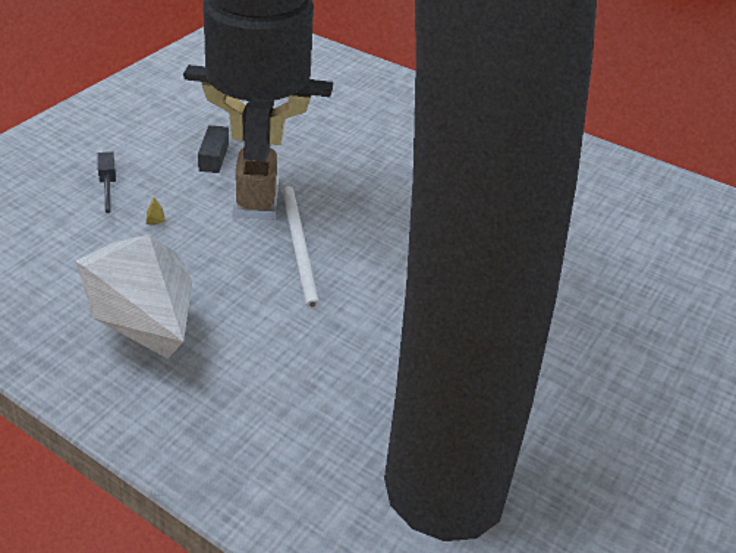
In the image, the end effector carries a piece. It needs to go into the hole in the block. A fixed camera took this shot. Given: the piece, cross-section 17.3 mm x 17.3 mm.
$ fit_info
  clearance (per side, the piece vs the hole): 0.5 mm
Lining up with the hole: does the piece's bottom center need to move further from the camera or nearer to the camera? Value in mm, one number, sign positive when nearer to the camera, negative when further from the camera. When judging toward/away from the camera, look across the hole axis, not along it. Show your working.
Bottom at (256, 155), hole at (256, 168)
Gap along the axis ≈ 7.4 mm
Pushed straight in, it lands at (256, 163)
Its miss has a component of 4.4 px further from the camera
Scale that way ≈ 0.76 px/mm
Offset = 4.4 / 0.76 = 5.8 mm
Answer: 5.8

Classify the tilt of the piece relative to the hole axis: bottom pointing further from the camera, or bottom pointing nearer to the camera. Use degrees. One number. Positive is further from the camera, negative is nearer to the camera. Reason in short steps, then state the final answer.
Bottom at (256, 155)
30 mm back along its center line: (259, 120)
If it were straight, that would be at (256, 121)
The difference has a component of 1.9 px further from the camera
At about 0.73 px/mm, that's 1.9 / 0.73 = 2.6 mm
Its tail end leans asin(2.6 / 30) = 5° that way, so its bottom points nearer to the camera
Answer: -5

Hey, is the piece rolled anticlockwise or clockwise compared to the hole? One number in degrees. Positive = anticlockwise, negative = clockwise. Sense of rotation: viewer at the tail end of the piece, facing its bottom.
-8

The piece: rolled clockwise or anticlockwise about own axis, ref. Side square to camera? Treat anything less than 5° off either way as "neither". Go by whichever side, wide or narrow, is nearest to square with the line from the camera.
clockwise
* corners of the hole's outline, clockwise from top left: (245, 160), (269, 161), (267, 175), (243, 174)
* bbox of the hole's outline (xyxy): [243, 160, 269, 175]
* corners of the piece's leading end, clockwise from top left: (248, 148), (269, 152), (265, 162), (243, 159)
